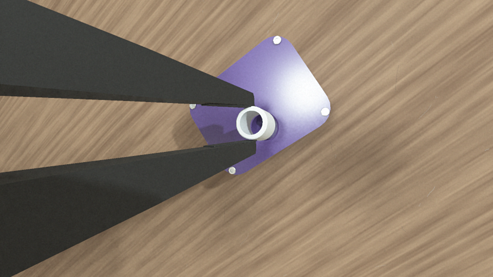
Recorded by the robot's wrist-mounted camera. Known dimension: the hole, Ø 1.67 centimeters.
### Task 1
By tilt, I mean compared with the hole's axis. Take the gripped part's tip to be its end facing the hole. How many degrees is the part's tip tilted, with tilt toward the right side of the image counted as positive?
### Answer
4°
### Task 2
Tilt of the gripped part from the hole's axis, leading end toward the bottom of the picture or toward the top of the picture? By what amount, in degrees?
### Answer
6 degrees down
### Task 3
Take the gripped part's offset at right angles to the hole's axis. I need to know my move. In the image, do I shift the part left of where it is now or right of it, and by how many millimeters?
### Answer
Left of it, 3.4 mm
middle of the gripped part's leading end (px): [260, 125]
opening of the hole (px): [263, 127]
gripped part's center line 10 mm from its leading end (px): [254, 123]
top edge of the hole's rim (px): [263, 113]
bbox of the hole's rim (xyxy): [250, 113, 277, 140]
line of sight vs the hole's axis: 13 degrees
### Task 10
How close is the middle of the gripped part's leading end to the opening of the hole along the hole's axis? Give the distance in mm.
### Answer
Can't tell exactly when looking along the axis: probably 18 to 35 mm. A look from the side would settle it.
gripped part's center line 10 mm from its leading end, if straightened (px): [255, 125]
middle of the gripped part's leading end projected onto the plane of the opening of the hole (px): [269, 124]
